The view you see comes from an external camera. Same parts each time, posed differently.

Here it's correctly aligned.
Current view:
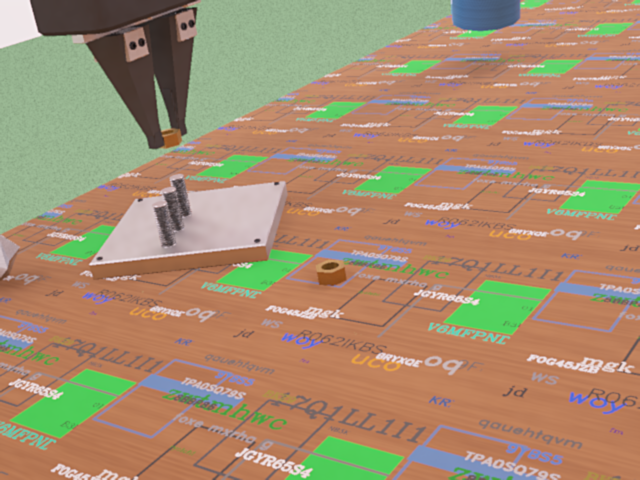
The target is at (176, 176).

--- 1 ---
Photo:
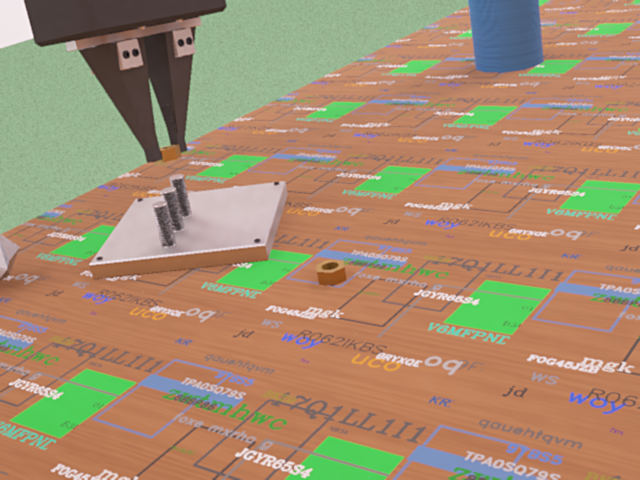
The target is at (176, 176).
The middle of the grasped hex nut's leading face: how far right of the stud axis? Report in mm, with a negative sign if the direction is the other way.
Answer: -2.9
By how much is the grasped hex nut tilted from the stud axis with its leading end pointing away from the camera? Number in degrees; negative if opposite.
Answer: -9
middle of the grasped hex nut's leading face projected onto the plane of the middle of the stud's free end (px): (172, 177)

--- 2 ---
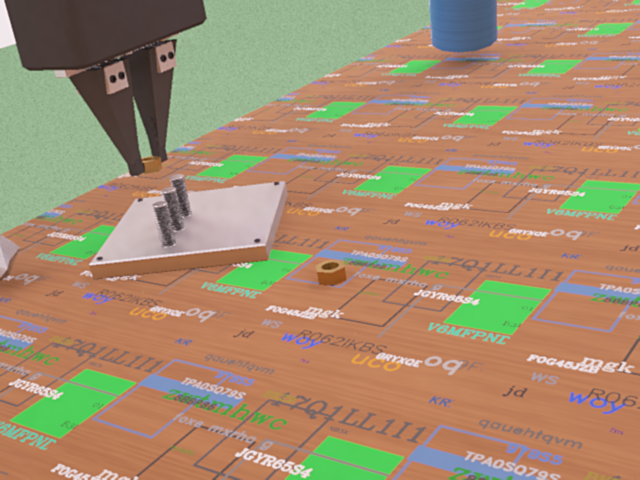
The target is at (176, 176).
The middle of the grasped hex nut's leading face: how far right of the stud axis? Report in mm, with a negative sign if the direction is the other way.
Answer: -16.9
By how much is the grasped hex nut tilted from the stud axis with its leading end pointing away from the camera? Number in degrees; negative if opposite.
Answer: -4
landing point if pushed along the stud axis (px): (149, 172)

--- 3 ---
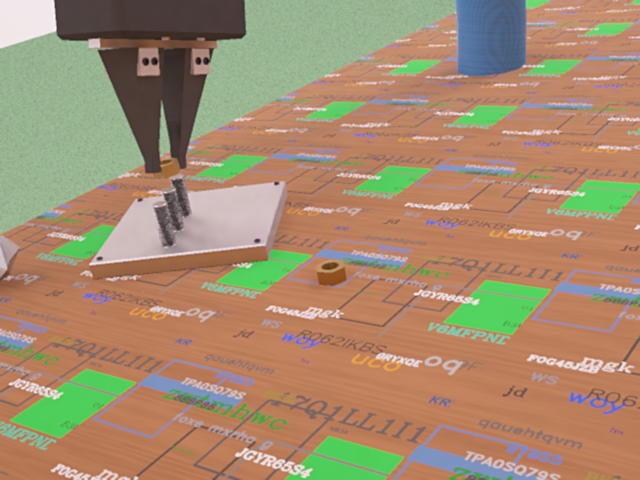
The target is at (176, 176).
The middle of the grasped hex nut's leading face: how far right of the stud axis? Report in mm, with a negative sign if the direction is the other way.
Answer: -5.5
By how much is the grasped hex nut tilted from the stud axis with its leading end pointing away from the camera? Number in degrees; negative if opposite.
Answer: +1
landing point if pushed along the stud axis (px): (169, 180)

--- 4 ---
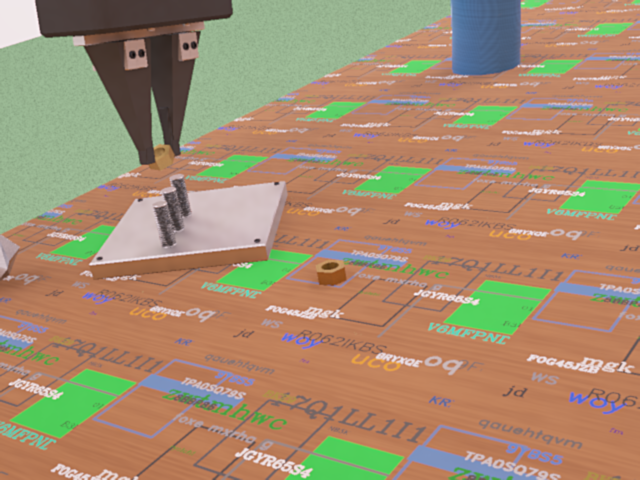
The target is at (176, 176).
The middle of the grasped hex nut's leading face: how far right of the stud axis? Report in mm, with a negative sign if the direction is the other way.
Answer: -6.8
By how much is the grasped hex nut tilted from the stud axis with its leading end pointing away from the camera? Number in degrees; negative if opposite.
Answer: +17
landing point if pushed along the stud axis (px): (167, 181)

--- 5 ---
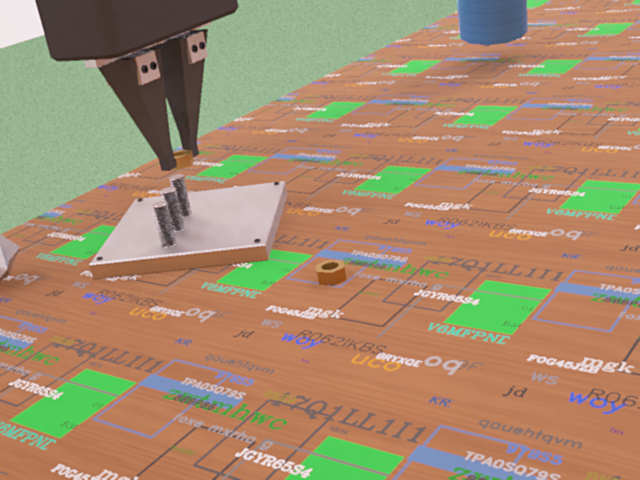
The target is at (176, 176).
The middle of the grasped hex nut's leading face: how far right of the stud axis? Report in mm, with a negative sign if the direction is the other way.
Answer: +4.7
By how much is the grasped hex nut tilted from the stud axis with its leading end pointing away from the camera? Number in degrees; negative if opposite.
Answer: 0
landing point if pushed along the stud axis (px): (183, 176)

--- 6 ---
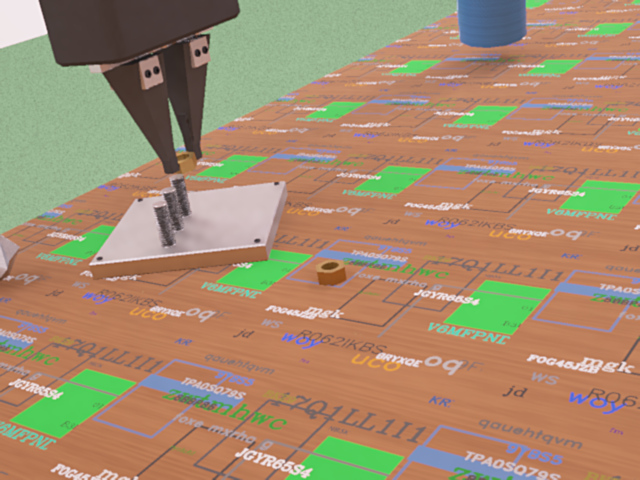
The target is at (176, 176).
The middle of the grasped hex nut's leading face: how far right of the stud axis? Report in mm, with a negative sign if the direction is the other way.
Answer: +7.0
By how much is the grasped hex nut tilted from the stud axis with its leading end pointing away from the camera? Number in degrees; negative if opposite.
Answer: +6
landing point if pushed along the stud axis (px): (186, 172)

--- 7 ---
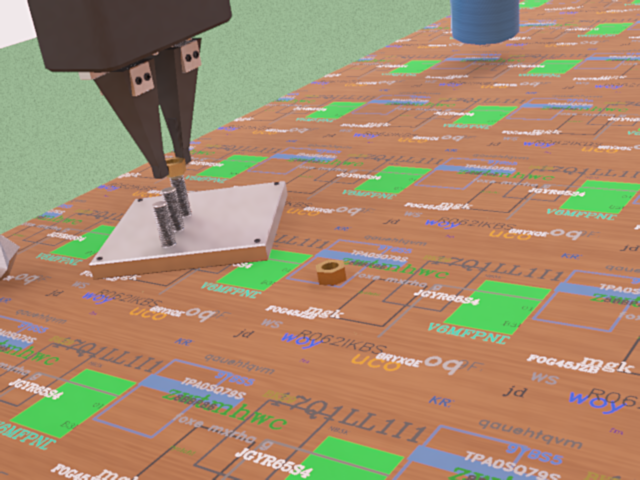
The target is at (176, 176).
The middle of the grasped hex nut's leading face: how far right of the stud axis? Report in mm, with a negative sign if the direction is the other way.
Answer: -1.5
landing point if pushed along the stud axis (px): (174, 176)
